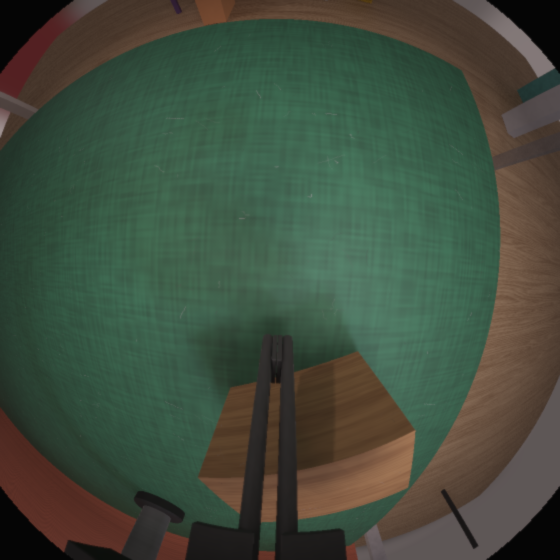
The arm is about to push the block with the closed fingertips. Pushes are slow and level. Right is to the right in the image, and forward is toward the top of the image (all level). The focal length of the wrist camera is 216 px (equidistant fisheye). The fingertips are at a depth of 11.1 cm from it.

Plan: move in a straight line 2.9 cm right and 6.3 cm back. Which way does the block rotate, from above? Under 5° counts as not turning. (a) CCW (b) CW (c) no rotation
b

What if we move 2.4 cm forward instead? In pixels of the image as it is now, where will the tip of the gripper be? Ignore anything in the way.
(277, 303)

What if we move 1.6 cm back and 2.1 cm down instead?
(278, 355)
